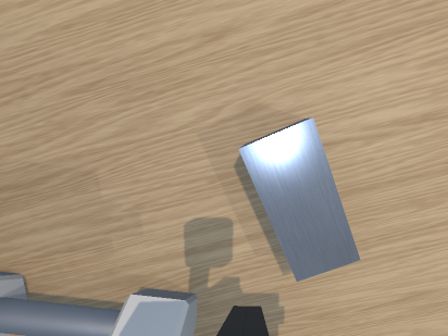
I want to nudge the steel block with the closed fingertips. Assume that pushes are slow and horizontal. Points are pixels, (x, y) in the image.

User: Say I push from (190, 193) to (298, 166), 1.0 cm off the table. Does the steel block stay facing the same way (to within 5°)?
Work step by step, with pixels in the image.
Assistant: In the image, it goes mostly right.
The center of mass is at (300, 200).
The push's line passes above the center of mass.
Pushing right, above the center of mass, turns it clockwise.
Answer: No.
